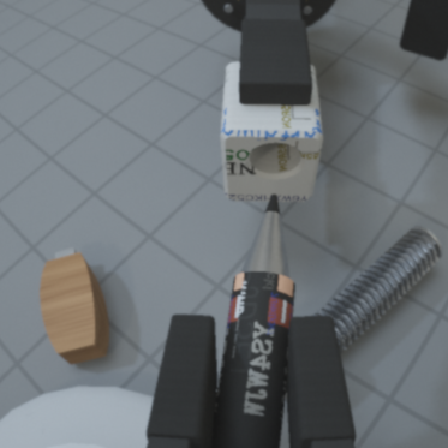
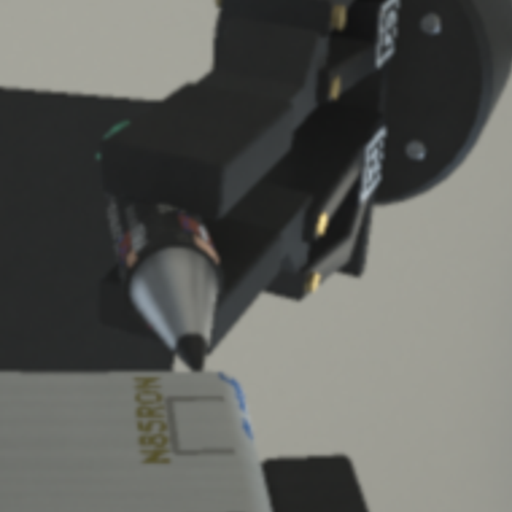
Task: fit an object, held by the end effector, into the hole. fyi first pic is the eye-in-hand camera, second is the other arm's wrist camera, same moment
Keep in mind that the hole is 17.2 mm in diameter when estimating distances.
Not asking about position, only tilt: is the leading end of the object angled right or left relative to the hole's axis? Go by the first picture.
right

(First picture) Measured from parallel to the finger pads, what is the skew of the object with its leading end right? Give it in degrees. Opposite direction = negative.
+6

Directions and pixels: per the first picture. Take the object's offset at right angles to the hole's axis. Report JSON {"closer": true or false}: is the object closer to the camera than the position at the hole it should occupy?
{"closer": true}

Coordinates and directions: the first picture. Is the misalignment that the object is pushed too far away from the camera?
No

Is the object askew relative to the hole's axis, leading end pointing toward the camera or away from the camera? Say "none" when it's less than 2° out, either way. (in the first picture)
none

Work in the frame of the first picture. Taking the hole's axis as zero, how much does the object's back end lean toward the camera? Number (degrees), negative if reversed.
-1
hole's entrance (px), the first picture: [275, 161]
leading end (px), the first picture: [274, 195]
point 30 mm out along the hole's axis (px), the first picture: [276, 242]
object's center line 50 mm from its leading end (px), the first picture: [254, 371]
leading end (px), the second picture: [197, 370]
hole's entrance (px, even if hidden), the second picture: [113, 467]
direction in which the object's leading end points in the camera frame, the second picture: [0.03, 0.26, -0.97]
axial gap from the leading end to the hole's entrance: 21.4 mm
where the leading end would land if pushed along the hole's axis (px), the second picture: [216, 472]
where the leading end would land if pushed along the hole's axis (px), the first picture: [273, 137]
